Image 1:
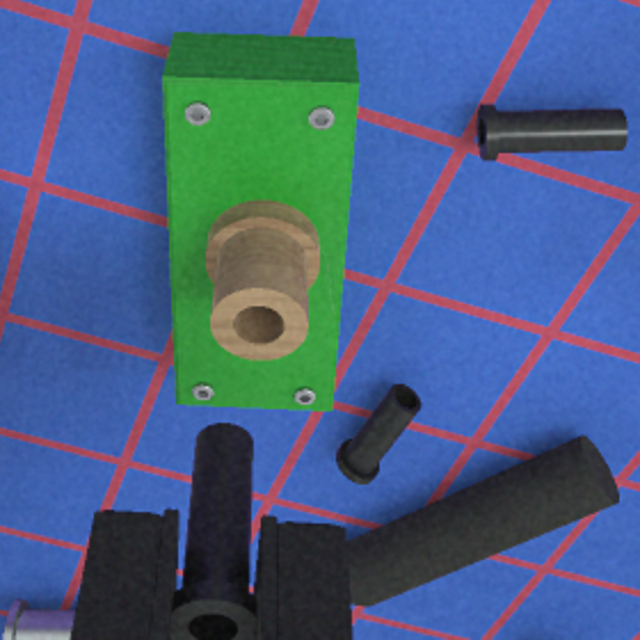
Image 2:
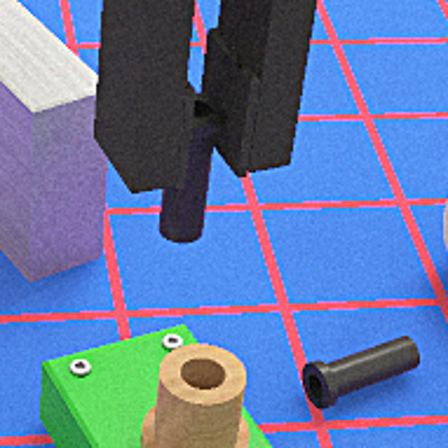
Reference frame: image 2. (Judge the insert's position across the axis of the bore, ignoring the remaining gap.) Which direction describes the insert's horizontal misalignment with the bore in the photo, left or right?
Left
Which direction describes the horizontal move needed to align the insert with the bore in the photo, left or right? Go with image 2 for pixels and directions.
Right
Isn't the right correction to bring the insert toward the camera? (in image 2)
Yes
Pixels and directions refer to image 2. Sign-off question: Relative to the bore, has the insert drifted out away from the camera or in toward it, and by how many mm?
Out away from the camera, 4 mm
